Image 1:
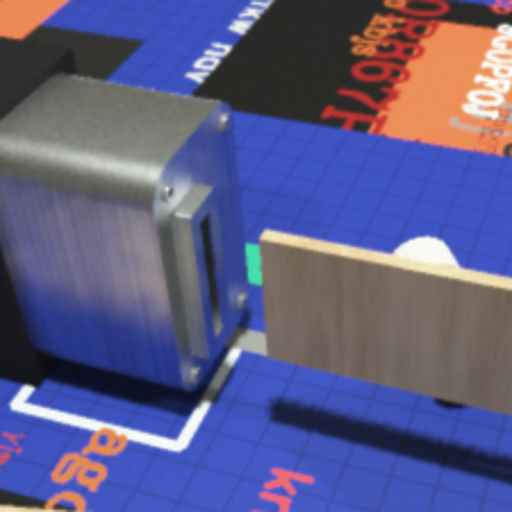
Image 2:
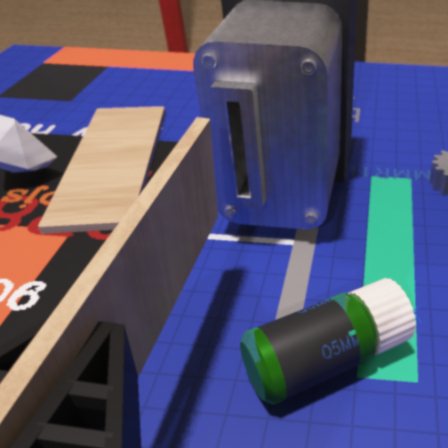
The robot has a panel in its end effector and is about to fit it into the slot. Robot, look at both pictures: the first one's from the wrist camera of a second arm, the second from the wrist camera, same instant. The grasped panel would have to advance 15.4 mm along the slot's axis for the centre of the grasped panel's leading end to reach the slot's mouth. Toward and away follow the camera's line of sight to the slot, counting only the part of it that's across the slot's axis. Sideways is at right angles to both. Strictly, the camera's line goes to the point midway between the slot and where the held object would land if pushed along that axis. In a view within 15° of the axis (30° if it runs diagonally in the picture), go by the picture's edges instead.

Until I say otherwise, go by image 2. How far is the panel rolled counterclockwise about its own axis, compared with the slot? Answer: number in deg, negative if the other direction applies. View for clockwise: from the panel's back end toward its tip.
-3
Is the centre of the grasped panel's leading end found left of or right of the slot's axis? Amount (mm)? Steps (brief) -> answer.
Tip at [208, 170], slot at [238, 152]
Gap along the axis ≈ 15.4 mm
Pushed straight in, it lands at [222, 144]
Its miss has a component of 17.4 px left
Scale that way ≈ 3.27 px/mm
Offset = 17.4 / 3.27 = 5.3 mm
Final answer: 5.3 mm left
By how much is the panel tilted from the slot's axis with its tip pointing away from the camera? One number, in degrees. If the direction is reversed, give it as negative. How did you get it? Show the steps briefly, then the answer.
If it were straight, the panel would be seen about 37° from end-on
It's seen about 36° from end-on
Its back end leans 37 - 36 = 1° towards the camera, so its tip points away from the camera
Final answer: +1
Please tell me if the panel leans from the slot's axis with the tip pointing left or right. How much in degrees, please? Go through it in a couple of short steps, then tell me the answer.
Tip at [208, 170]
50 mm back along its center line: [140, 284]
If it were straight, that would be at [143, 287]
The difference has a component of 3.6 px left
At about 4.7 px/mm, that's 3.6 / 4.7 = 0.8 mm
Its back end leans asin(0.8 / 50) = 1° that way, so its tip points right
Final answer: 1° right
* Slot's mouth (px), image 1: [212, 277]
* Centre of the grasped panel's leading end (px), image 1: [266, 296]
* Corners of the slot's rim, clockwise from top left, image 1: [208, 213], [222, 325], [215, 336], [201, 223]
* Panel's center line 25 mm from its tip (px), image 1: [373, 320]
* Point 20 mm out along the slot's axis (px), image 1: [293, 295]
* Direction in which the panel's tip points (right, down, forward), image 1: [-0.94, -0.21, 0.26]
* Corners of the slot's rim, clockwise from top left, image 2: [225, 102], [239, 102], [249, 196], [237, 195]
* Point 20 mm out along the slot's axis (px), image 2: [221, 186]
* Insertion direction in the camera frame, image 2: [0.11, -0.65, 0.75]
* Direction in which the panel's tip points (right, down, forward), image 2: [0.12, -0.64, 0.76]
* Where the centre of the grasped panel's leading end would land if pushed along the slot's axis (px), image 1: [202, 282]
